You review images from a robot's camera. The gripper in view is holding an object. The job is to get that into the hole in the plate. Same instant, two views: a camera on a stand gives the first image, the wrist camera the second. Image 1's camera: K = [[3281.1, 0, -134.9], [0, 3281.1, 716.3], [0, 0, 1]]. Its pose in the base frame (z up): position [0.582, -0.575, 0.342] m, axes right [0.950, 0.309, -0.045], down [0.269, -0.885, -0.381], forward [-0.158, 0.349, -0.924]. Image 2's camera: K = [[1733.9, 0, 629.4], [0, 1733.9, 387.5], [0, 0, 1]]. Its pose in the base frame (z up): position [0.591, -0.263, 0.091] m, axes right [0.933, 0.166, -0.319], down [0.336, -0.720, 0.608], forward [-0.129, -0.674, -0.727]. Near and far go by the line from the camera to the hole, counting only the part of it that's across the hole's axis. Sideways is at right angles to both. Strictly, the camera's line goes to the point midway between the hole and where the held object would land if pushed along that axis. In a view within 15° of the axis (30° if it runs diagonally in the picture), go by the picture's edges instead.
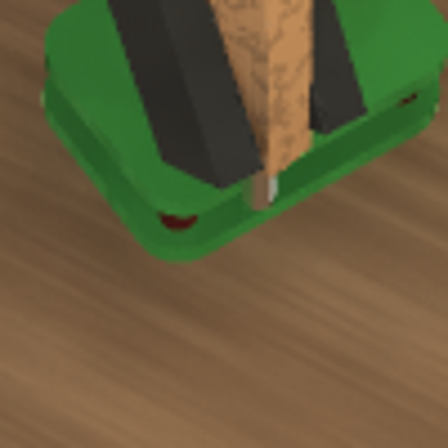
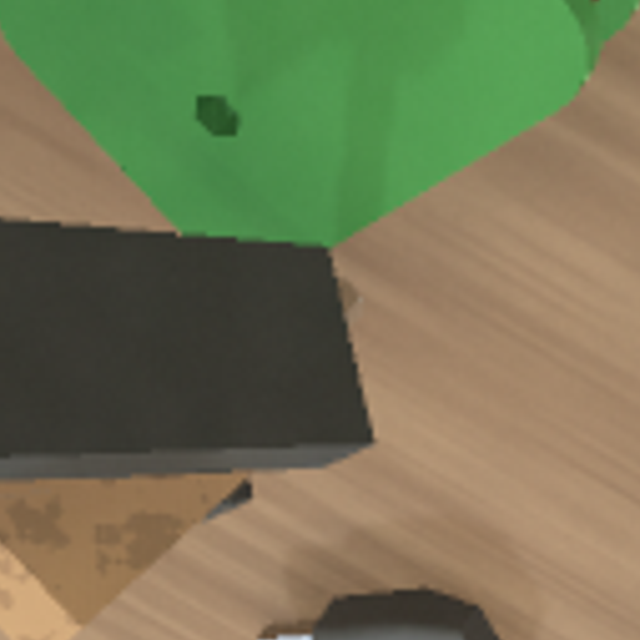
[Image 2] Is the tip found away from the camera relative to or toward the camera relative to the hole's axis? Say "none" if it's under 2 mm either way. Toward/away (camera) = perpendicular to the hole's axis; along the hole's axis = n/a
away
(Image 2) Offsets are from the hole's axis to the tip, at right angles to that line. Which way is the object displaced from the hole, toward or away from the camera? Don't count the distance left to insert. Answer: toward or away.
away
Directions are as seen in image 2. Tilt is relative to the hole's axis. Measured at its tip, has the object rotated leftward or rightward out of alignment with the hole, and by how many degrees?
Rightward, 9°
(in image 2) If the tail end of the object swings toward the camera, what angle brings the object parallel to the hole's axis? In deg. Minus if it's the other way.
-3
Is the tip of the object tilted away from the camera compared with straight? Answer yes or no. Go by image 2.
yes
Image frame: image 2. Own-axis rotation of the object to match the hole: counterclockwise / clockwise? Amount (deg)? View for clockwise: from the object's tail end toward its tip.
Unclear from this view: probably between 21° clockwise and 11° counterclockwise. A closer look or another angle would help.
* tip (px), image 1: [258, 198]
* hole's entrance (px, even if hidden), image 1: [190, 91]
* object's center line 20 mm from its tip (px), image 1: [256, 91]
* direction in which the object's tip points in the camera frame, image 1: [0.11, 0.51, 0.85]
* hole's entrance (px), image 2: [217, 115]
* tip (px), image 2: [343, 298]
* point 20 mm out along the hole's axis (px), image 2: [80, 252]
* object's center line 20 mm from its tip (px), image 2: [203, 415]
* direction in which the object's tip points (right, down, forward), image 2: [0.40, -0.48, 0.78]
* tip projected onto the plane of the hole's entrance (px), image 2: [348, 292]
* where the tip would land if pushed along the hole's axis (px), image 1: [258, 203]
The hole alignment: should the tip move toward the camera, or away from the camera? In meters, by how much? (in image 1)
0.0154 m away
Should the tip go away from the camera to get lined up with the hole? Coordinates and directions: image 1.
yes
